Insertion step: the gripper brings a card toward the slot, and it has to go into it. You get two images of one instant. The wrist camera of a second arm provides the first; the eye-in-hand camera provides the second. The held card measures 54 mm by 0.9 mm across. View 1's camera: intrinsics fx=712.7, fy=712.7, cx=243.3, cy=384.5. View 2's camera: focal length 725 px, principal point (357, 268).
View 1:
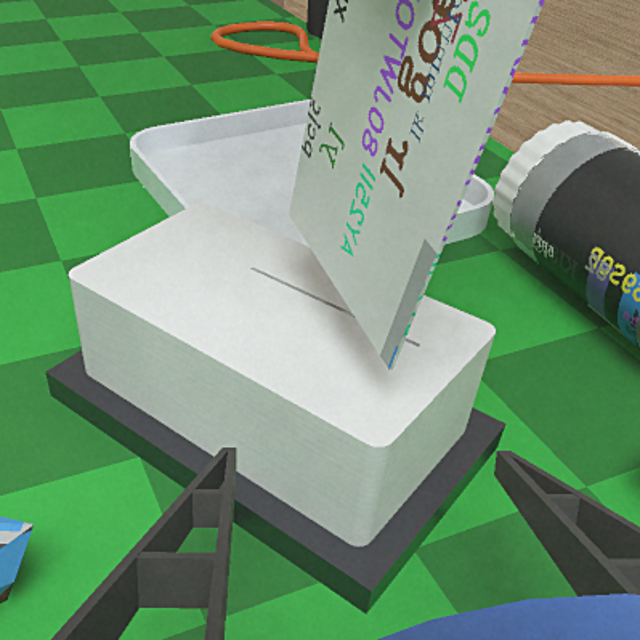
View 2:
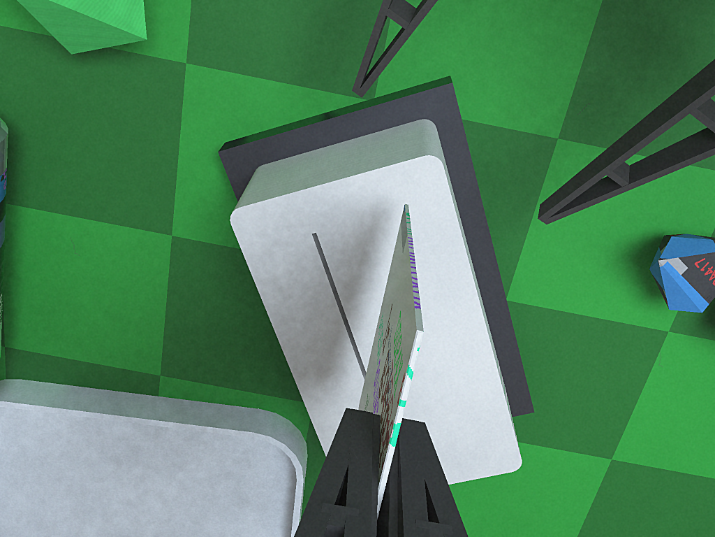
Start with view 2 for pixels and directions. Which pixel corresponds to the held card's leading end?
(382, 308)
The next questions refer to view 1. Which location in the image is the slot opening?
(329, 304)
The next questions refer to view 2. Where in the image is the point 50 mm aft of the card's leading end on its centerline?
(379, 397)
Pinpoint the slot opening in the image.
(344, 319)
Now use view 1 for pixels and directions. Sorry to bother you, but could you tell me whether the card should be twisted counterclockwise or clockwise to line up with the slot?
Counterclockwise
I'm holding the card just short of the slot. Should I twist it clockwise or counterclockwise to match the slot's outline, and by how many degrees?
Counterclockwise, 28 degrees.
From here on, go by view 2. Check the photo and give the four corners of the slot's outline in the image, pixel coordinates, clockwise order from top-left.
(313, 237), (317, 236), (373, 393), (369, 394)
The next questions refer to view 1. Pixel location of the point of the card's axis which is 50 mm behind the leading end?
(393, 80)
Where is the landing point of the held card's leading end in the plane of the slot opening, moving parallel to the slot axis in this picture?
(329, 343)
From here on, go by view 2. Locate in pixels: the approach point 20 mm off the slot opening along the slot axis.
(339, 358)
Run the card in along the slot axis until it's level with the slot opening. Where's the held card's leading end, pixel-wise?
(383, 277)
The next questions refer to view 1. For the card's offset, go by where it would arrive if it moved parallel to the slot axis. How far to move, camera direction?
17 mm away from the camera.
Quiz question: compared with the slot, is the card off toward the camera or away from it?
Toward it
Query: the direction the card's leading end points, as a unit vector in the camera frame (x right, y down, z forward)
[-0.11, 0.63, 0.77]
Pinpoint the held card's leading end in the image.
(336, 285)
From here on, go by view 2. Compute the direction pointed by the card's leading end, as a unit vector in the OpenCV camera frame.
[0.05, -0.27, 0.96]
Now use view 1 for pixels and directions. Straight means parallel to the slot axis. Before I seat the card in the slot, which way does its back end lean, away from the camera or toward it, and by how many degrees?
Toward the camera, by 8 degrees.
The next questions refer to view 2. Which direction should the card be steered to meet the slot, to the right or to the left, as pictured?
It should be steered to the left.
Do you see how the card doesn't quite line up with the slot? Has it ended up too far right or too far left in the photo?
It's ended up too far right.
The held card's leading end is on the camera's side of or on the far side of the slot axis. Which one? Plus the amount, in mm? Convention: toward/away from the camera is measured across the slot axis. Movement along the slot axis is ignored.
camera's side, 14 mm
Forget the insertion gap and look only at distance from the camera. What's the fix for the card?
Move it away from the camera.
